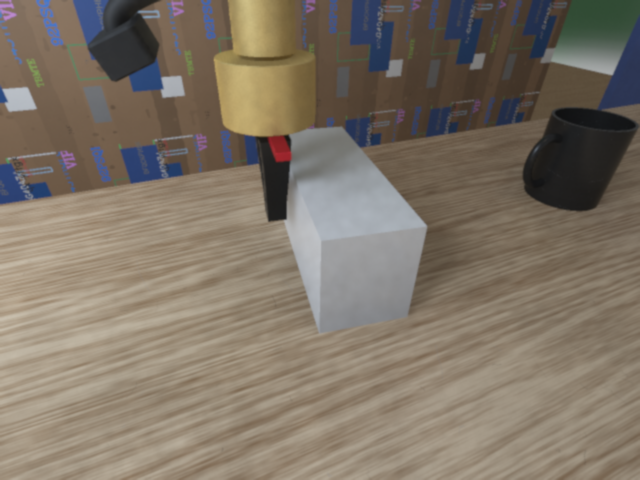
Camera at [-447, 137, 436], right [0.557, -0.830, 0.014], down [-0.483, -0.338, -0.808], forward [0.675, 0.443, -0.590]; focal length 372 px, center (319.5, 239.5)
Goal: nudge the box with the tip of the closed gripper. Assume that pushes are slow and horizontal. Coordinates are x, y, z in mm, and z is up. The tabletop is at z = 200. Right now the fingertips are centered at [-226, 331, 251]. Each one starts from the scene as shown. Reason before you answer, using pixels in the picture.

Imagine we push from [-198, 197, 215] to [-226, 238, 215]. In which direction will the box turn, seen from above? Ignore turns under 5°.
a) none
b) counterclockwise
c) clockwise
Center of mass: [332, 212]
Path: [418, 283] to [361, 282]
Looking along the push, its line passes 66 mm left of the center of mass.
Pushing on the left turns it clockwise.
Answer: c

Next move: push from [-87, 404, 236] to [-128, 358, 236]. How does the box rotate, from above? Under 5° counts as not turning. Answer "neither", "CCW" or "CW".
Center of mass: [332, 212]
Path: [301, 160] to [312, 181]
The line of the push goes through the center of mass.
That leaves almost no lever to turn it.
Answer: neither

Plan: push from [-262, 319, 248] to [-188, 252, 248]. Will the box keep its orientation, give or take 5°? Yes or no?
Center of mass: [332, 212]
Path: [260, 240] to [370, 225]
Looking along the push, its line passes 33 mm right of the center of mass.
Pushing on the right turns it counterclockwise.
Answer: No

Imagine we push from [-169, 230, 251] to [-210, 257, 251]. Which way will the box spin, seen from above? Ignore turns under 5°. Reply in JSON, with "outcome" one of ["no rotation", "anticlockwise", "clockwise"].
Center of mass: [332, 212]
Path: [402, 221] to [354, 233]
Looking along the push, its line passes 45 mm left of the center of mass.
Pushing on the left turns it clockwise.
Answer: {"outcome": "clockwise"}

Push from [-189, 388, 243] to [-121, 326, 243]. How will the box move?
Center of mass: [332, 212]
Path: [257, 190] to [339, 181]
Looking along the push, its line passes 67 mm left of the center of mass.
Pushing on the left turns it clockwise.
Answer: It slides, and turns clockwise by about 35° (seen from above).

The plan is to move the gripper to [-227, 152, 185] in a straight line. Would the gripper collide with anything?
Path of the gripper's tip: [275, 214] to [449, 351]
Height above the table: 51 mm to -15 mm
After 12 mm, a finger hits the box at [291, 171].
Answer: Yes.
